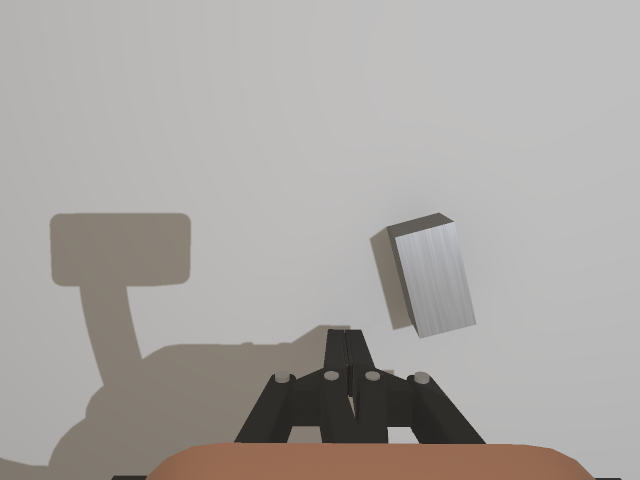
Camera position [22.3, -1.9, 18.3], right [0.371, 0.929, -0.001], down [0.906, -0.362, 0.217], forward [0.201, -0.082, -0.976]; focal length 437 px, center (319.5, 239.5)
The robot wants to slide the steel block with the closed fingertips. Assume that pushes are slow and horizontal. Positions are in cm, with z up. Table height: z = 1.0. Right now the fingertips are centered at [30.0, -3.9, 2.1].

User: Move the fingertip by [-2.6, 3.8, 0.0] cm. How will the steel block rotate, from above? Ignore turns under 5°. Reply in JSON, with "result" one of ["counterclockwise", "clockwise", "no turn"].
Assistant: {"result": "clockwise"}
